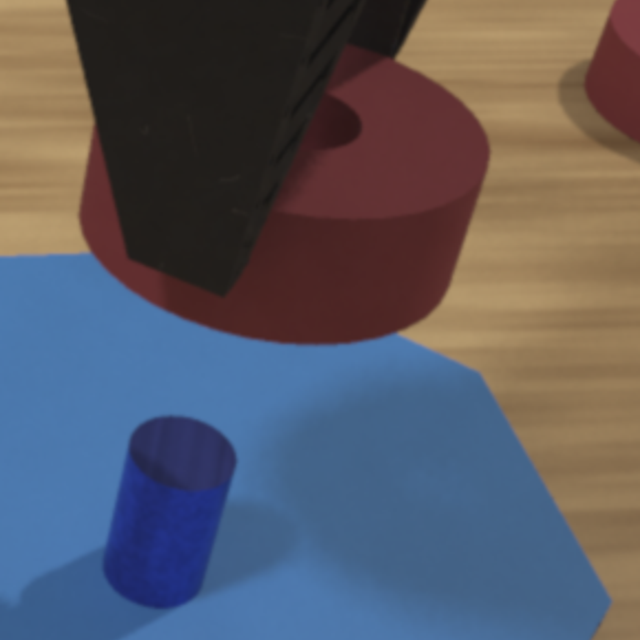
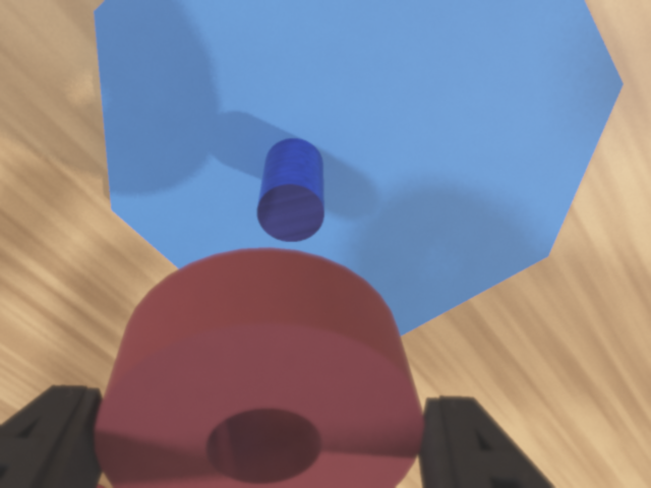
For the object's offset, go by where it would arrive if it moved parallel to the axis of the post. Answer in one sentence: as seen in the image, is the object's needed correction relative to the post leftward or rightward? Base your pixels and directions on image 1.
Its needed correction is leftward.
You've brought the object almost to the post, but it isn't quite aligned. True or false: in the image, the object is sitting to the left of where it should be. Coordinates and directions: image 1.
False
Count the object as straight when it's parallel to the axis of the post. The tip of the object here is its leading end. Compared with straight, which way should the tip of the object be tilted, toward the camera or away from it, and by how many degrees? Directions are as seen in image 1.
Away from the camera, 5°
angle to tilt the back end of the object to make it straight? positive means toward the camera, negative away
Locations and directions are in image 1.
+5°
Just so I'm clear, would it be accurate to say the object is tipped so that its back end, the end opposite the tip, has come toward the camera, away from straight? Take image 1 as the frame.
No
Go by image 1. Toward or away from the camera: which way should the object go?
Away from the camera
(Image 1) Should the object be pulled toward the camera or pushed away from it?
pushed
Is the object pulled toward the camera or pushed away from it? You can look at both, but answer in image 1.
pulled
